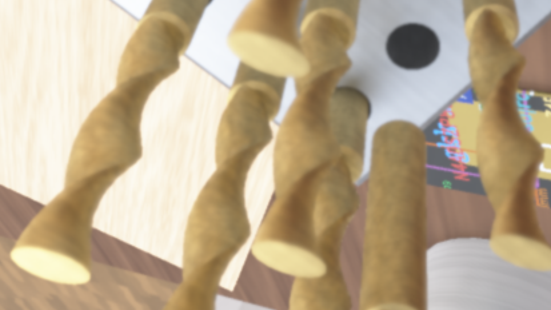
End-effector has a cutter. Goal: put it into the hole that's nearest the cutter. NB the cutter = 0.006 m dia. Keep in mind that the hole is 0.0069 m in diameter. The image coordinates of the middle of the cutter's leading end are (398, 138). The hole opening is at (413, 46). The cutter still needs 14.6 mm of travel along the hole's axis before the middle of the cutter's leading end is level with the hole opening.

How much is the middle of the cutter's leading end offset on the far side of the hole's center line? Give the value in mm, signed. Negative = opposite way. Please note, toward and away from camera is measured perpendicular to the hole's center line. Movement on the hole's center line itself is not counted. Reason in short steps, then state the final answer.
Leading end at (398, 138), hole at (413, 46)
Gap along the axis ≈ 14.6 mm
Pushed straight in, it lands at (401, 69)
Its miss has a component of 23.1 px further from the camera
Scale that way ≈ 6.89 px/mm
Offset = 23.1 / 6.89 = 3.4 mm
So: +3.4
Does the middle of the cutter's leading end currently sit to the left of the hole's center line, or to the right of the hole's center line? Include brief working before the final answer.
Leading end at (398, 138), hole at (413, 46)
Gap along the axis ≈ 14.6 mm
Pushed straight in, it lands at (401, 69)
Its miss has a component of 11.5 px to the left
Scale that way ≈ 7.99 px/mm
Offset = 11.5 / 7.99 = 1.4 mm
So: left
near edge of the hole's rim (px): (413, 22)
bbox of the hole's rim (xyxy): [385, 22, 440, 70]
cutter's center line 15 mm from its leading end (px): (395, 231)
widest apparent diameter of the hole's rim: 55 px
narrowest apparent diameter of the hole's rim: 47 px
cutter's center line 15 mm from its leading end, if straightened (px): (396, 230)
